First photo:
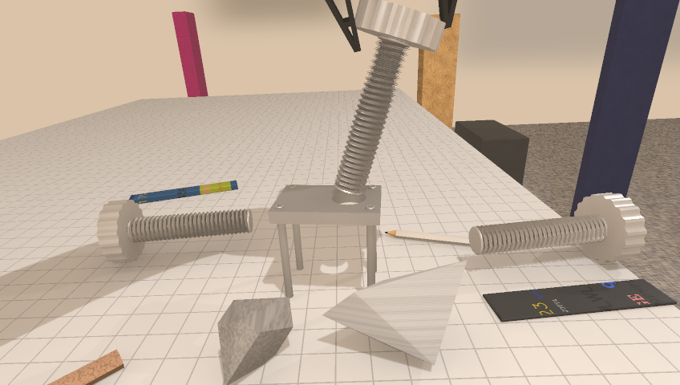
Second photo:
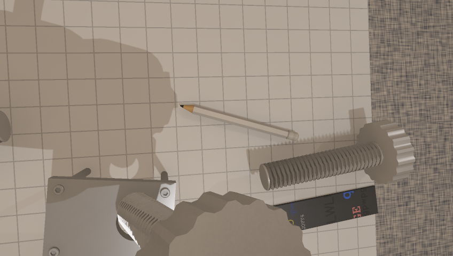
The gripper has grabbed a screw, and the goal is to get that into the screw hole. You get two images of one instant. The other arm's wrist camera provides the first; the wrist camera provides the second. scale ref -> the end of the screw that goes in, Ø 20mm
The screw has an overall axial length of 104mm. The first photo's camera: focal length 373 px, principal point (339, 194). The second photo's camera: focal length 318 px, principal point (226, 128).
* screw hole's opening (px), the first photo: (348, 197)
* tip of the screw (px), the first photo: (348, 189)
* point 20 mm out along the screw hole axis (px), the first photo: (347, 166)
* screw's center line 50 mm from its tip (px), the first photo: (372, 111)
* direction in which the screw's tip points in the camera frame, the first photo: [-0.27, 0.90, 0.35]
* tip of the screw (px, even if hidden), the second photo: (135, 210)
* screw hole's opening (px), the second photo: (136, 221)
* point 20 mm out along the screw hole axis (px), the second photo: (133, 234)
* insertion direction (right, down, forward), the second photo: [-0.20, -0.01, 0.98]
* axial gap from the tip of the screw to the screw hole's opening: 3 mm
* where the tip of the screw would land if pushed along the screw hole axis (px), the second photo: (136, 208)
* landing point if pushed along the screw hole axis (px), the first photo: (348, 193)

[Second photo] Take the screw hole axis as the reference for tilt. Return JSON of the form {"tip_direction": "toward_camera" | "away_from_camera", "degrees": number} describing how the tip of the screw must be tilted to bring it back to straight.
{"tip_direction": "toward_camera", "degrees": 7}

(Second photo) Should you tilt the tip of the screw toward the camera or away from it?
toward

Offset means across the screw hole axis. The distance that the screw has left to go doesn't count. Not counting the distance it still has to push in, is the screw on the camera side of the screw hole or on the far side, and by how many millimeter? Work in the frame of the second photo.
On the camera side, 7 mm.

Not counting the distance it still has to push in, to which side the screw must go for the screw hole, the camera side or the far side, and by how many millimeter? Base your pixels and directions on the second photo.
To the far side, 7 mm.

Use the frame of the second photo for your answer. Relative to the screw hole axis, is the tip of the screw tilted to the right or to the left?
left

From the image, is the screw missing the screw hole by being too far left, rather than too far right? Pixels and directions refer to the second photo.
Yes

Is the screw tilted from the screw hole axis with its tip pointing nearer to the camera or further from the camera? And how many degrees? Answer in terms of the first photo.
nearer, 1°
